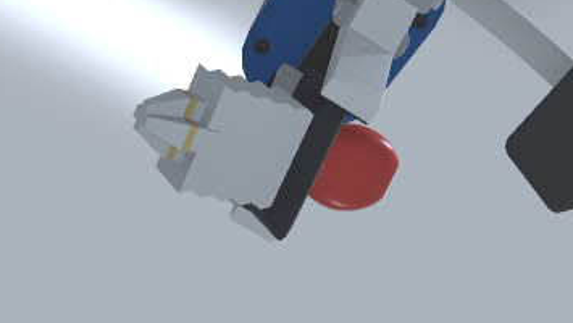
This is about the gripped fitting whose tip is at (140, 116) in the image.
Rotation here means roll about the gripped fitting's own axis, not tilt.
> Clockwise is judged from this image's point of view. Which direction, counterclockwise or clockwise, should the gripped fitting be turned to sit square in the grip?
clockwise

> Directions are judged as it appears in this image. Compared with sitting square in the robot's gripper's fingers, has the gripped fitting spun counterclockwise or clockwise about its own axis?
counterclockwise

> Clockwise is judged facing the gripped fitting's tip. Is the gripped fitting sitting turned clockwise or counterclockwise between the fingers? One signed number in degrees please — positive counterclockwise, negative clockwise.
22
